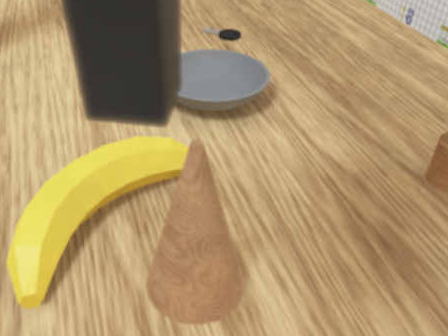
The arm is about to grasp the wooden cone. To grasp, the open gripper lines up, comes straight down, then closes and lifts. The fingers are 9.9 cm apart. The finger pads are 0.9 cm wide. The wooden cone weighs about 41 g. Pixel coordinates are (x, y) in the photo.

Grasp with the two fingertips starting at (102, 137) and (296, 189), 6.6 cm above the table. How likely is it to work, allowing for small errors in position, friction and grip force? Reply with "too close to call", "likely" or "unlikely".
unlikely
